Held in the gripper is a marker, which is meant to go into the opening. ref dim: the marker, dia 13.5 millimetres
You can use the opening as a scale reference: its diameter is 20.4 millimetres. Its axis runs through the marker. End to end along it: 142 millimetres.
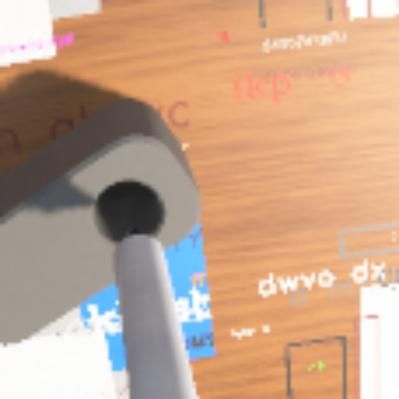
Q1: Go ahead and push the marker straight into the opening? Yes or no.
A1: Yes. It's lined up and straight, so guide it straight in.
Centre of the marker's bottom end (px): [133, 229]
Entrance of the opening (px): [127, 214]
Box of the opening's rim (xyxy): [92, 181, 162, 245]
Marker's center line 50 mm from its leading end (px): [149, 316]
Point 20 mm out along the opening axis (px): [132, 242]
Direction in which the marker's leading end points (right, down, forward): [-0.12, -0.54, 0.83]
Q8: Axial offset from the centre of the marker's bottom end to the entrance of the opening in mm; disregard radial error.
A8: Hard to tell from this far: probably 0 to 18 mm. A closer look would help.
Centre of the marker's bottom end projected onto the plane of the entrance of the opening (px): [131, 213]
